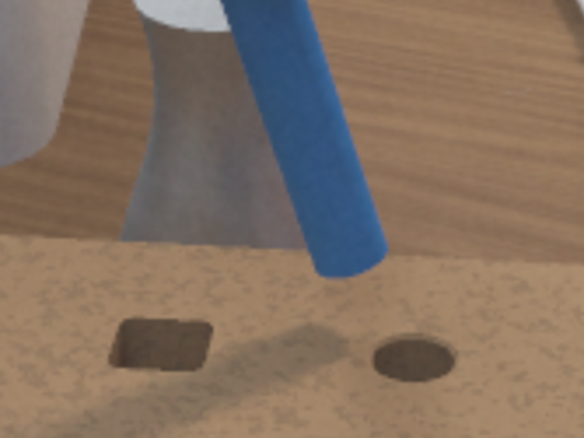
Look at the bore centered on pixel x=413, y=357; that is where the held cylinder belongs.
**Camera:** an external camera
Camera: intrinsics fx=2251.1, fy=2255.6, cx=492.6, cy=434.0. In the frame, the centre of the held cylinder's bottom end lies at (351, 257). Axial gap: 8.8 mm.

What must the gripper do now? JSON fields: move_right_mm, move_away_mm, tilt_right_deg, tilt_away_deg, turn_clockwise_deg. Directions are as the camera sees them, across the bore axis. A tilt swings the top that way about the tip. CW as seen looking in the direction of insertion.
{"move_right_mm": 7.4, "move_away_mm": -7.8, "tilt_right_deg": 17, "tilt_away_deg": 1, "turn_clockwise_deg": 0}

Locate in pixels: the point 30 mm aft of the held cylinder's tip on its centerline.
(273, 29)

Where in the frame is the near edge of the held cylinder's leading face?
(350, 277)

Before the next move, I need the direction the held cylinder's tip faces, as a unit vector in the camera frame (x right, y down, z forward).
[0.25, 0.79, 0.57]

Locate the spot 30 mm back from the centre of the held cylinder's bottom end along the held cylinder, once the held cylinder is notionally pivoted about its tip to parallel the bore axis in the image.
(352, 18)

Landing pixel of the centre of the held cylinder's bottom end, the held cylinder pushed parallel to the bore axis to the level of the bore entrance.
(351, 321)

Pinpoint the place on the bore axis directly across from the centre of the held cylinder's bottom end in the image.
(414, 292)
